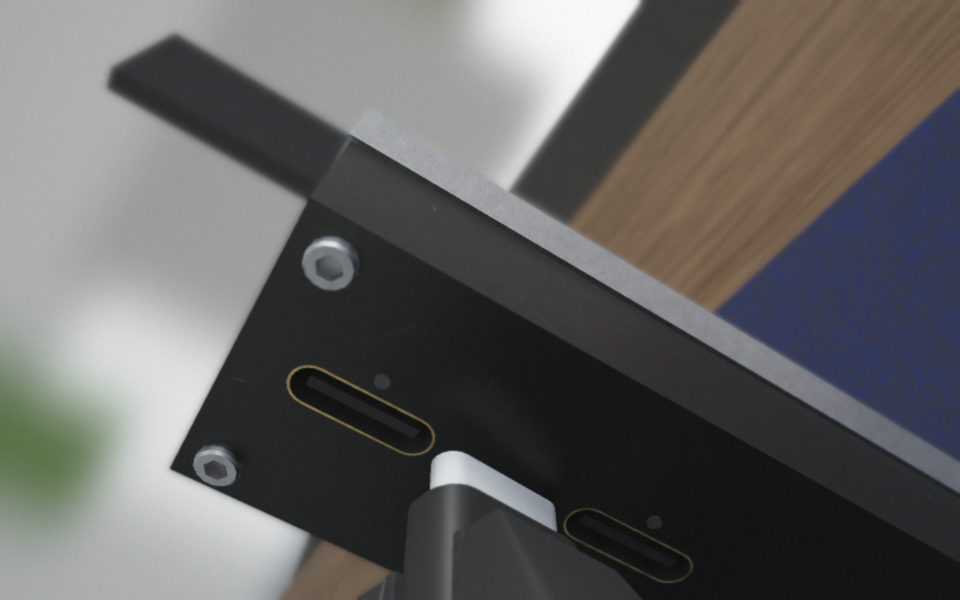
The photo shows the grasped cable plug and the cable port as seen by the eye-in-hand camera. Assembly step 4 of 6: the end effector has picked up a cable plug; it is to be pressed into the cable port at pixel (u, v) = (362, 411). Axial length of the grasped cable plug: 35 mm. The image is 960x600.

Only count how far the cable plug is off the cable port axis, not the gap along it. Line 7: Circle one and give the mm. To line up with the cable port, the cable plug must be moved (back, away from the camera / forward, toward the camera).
Forward, toward the camera, 5.8 mm
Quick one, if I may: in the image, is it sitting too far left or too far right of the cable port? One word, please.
right
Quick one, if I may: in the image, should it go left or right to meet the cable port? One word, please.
left
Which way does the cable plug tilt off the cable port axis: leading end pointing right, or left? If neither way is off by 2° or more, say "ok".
left
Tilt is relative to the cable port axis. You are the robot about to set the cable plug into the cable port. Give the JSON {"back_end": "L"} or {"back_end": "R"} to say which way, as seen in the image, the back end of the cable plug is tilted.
{"back_end": "R"}
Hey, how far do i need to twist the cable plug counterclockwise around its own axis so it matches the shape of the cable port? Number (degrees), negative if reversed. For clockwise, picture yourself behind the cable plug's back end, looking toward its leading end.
11.7
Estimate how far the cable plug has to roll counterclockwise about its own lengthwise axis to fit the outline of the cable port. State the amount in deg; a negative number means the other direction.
11.7
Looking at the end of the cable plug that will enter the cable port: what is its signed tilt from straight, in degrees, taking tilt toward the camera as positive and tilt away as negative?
10.5°
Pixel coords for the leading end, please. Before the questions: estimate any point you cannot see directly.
(495, 486)
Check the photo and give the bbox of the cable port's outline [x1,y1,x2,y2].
[289, 367, 432, 453]
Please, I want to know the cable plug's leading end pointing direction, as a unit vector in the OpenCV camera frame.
[-0.01, -0.64, 0.77]
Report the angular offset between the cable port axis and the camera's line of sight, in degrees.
39.1
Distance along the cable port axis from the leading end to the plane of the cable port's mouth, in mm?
2.8 mm
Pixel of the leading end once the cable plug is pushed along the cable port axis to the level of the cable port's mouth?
(495, 471)
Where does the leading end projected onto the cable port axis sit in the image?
(357, 425)
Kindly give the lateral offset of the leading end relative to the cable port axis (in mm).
19.1
